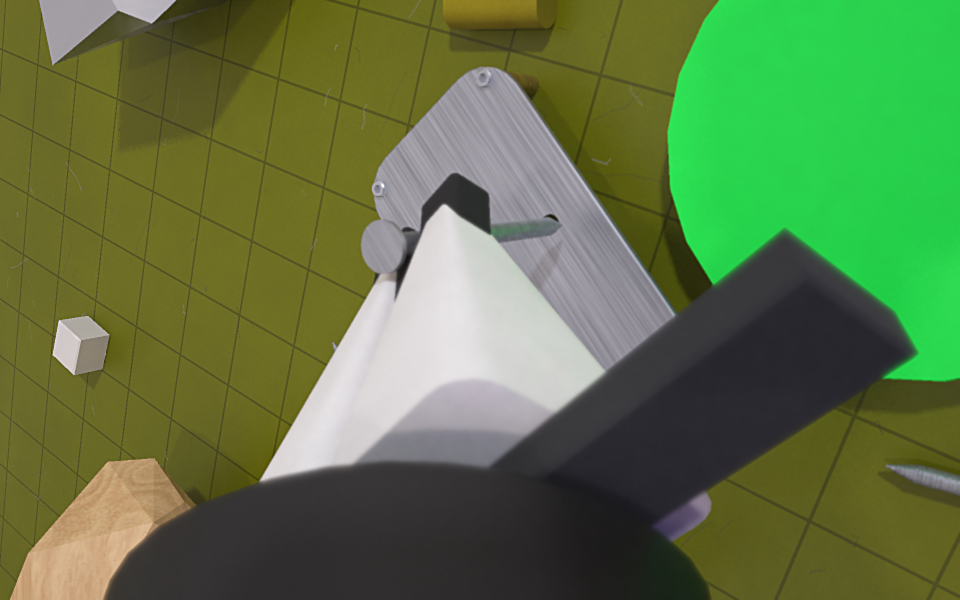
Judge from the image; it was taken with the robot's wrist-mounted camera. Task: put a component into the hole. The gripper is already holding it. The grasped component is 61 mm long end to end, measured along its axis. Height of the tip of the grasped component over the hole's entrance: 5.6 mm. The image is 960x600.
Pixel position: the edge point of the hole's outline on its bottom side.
(551, 234)
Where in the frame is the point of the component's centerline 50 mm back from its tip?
(424, 241)
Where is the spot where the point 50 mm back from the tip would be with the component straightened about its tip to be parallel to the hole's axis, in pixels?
(424, 241)
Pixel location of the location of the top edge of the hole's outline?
(549, 214)
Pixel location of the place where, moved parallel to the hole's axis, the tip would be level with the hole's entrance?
(572, 223)
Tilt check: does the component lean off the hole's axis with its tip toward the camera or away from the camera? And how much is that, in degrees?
0.0 degrees
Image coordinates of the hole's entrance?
(550, 224)
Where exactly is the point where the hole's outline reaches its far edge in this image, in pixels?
(541, 225)
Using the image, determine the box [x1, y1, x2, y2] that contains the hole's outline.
[541, 214, 559, 234]
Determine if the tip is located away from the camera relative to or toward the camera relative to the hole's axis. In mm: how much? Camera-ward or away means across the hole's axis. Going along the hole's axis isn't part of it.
toward, 5.8 mm
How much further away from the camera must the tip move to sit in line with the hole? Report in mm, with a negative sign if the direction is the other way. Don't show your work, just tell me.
5.8
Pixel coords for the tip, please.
(561, 225)
